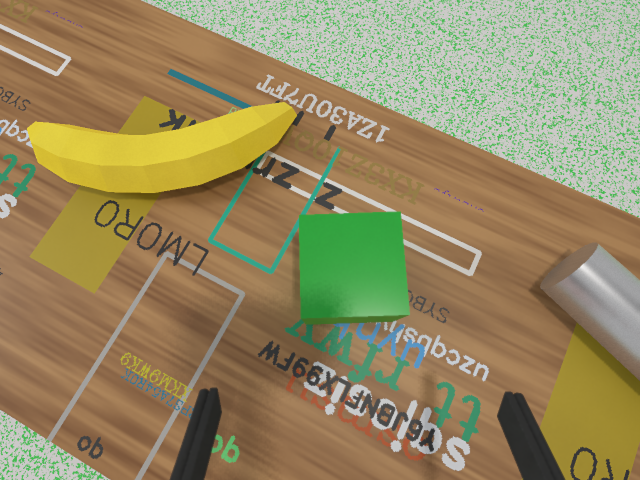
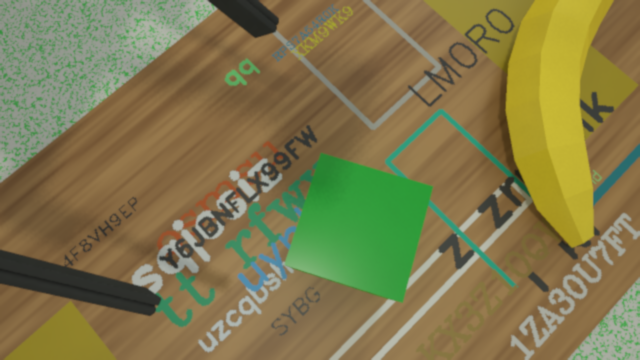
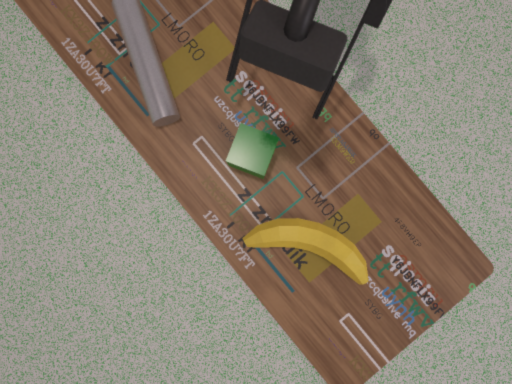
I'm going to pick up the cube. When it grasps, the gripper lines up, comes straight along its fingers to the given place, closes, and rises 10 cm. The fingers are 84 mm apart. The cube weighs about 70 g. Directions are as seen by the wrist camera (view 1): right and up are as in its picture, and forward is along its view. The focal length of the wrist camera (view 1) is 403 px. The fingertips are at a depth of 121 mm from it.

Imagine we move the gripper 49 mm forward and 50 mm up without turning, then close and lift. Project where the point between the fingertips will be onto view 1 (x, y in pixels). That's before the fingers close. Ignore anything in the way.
(347, 237)

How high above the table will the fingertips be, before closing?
39 mm

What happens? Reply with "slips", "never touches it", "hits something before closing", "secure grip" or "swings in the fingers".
secure grip

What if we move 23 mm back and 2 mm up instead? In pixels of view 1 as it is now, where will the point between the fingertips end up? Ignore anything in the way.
(368, 429)

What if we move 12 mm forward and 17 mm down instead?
(355, 439)
